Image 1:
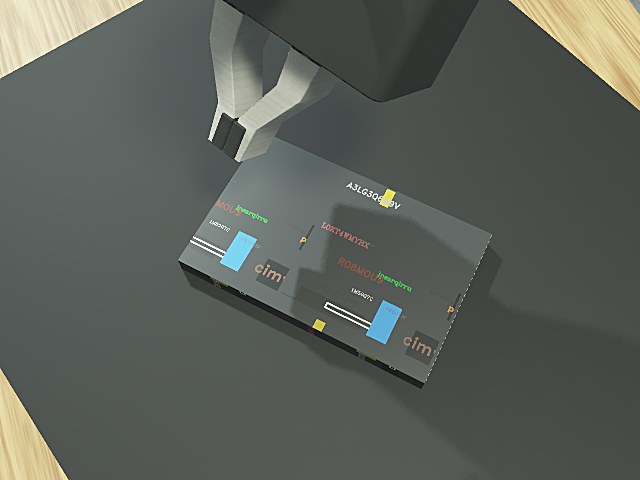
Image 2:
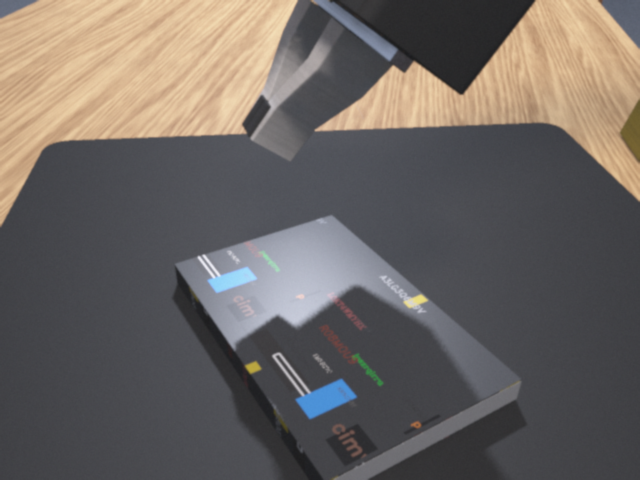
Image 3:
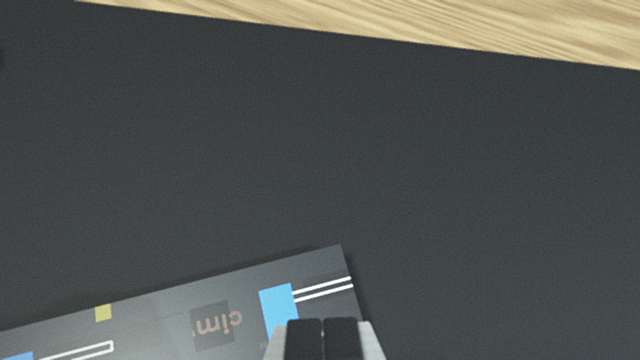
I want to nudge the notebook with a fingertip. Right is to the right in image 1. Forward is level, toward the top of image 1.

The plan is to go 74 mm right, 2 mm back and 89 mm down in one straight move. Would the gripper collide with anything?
Yes
